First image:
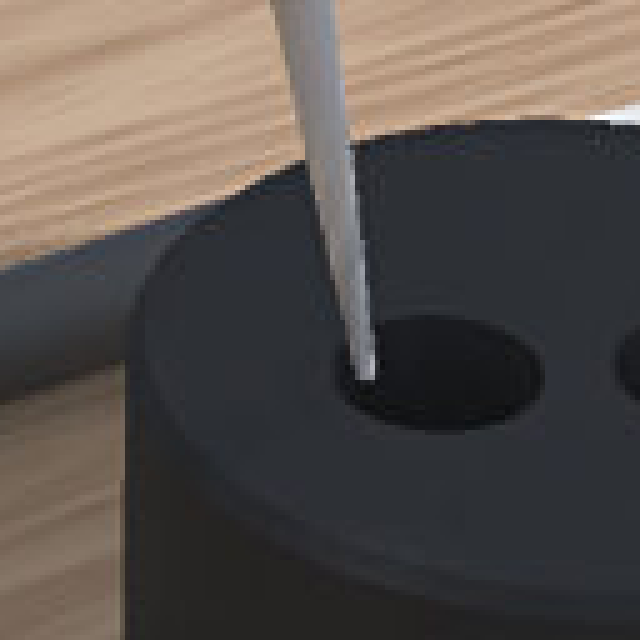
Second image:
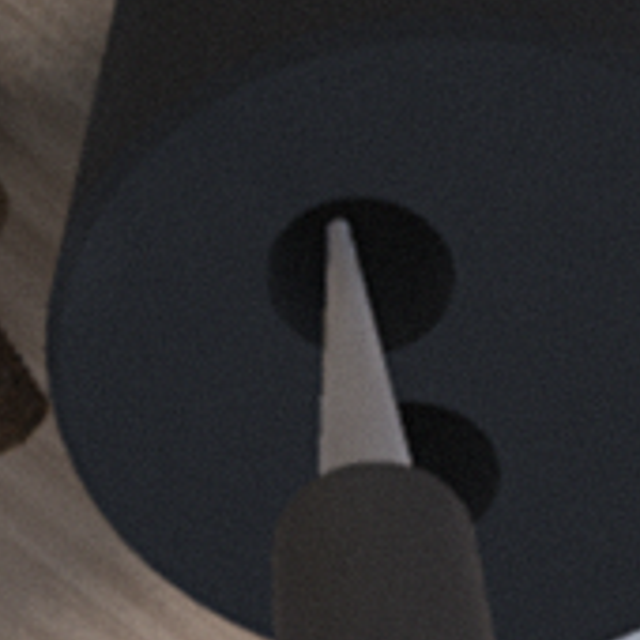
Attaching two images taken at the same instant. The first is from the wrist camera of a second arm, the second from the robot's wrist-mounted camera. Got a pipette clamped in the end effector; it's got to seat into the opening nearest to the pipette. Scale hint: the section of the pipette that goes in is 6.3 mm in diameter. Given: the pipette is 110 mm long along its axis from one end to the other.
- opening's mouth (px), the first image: (437, 372)
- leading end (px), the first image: (366, 375)
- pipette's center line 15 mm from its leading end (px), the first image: (331, 168)
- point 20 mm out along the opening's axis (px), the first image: (451, 107)
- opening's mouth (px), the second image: (360, 278)
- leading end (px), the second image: (338, 228)
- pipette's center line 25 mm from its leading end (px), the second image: (353, 364)
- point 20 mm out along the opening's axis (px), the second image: (354, 437)
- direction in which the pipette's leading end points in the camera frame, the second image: [-0.08, -0.35, 0.93]
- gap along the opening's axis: 0 mm
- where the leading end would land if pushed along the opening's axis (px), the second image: (338, 226)
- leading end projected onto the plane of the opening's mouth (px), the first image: (366, 378)

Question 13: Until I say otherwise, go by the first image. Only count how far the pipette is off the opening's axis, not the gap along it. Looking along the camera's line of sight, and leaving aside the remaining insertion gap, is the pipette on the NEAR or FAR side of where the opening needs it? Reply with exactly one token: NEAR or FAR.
NEAR

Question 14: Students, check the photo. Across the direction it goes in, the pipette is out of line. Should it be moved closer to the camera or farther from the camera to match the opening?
Farther

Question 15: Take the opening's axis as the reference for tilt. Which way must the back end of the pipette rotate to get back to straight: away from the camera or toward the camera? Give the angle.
Toward the camera, 5°

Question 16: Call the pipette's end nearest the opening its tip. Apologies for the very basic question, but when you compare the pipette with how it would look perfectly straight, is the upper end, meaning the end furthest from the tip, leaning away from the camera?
Yes

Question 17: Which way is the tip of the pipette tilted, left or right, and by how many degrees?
Right, 11 degrees
